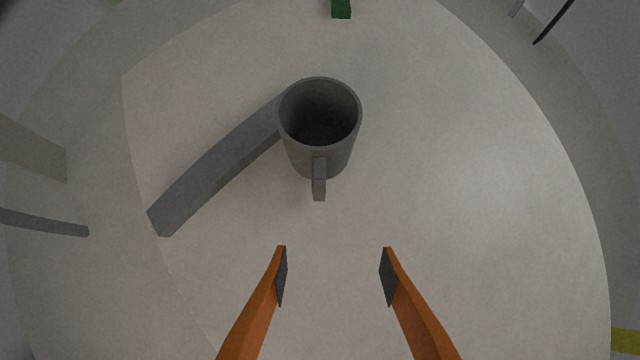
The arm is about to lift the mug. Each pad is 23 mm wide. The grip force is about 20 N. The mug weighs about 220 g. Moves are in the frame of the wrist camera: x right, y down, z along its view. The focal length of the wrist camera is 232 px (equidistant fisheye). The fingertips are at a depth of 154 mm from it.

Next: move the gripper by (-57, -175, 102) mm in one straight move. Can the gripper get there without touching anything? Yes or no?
No
